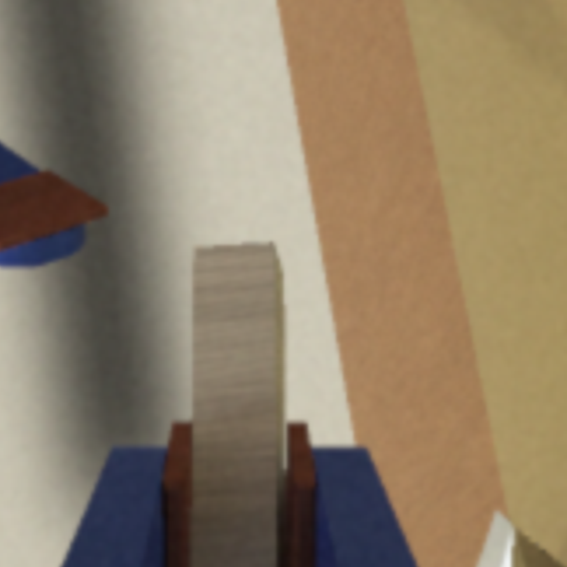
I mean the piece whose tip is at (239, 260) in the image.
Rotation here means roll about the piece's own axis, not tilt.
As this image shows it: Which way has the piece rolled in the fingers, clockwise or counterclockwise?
Counterclockwise
